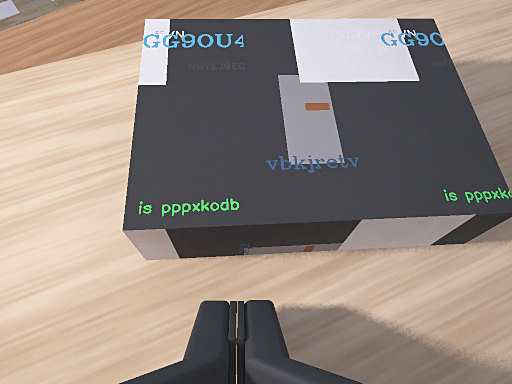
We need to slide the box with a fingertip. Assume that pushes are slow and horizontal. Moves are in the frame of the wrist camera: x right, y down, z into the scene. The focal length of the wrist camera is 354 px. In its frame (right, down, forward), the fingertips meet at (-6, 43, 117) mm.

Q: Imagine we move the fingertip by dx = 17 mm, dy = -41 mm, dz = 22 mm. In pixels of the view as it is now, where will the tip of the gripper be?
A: (282, 195)

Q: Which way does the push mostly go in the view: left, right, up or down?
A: up

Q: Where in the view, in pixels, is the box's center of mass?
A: (301, 129)

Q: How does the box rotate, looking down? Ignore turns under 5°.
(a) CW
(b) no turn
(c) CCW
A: b
